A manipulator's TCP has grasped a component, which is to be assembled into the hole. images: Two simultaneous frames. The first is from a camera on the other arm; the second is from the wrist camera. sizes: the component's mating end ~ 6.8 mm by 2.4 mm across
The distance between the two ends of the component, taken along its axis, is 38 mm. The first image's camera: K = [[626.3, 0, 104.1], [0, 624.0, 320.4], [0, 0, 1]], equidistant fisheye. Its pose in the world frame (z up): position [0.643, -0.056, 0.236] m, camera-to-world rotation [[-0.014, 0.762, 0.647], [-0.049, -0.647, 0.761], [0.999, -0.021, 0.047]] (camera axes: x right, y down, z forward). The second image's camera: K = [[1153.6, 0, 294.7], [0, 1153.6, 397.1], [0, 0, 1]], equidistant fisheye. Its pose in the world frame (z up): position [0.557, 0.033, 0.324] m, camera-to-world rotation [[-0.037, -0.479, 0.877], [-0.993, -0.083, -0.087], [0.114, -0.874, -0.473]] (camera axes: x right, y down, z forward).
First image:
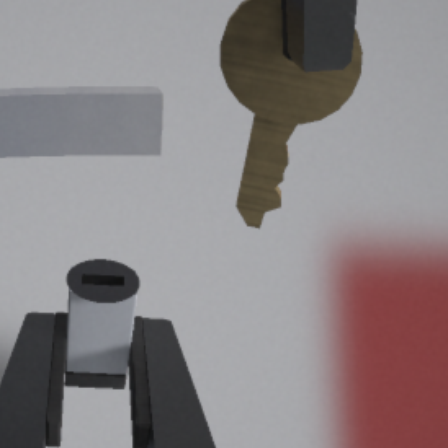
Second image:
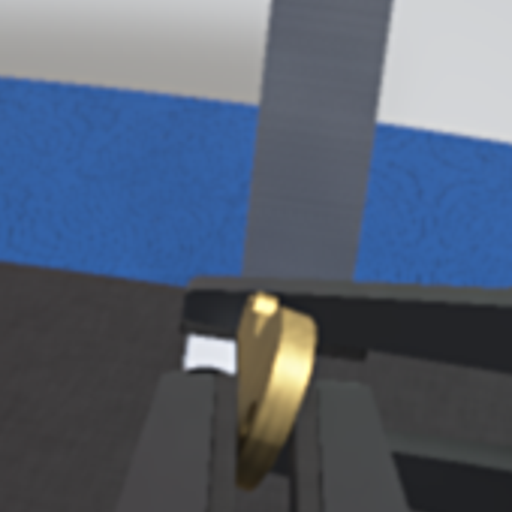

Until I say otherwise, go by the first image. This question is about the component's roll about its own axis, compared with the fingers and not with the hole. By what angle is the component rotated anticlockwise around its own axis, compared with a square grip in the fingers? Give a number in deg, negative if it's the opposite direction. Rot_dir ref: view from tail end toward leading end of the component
-19
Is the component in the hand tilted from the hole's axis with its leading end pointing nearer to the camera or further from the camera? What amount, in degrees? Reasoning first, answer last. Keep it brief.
Leading end at (253, 223)
20 mm back along its center line: (280, 106)
If it were straight, that would be at (279, 105)
The difference has a component of 0.6 px nearer to the camera
At about 2.32 px/mm, that's 0.6 / 2.32 = 0.3 mm
Its tail end leans asin(0.3 / 20) = 1° that way, so its leading end points further from the camera
So: further, 1°
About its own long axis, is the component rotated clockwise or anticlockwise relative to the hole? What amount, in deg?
clockwise, 14°
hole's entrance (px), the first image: (103, 280)
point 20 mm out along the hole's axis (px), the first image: (112, 177)
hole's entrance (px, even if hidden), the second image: (205, 405)
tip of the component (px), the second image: (256, 305)
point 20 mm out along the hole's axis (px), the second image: (201, 470)
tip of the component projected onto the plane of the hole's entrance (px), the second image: (254, 265)
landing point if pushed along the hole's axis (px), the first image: (234, 302)
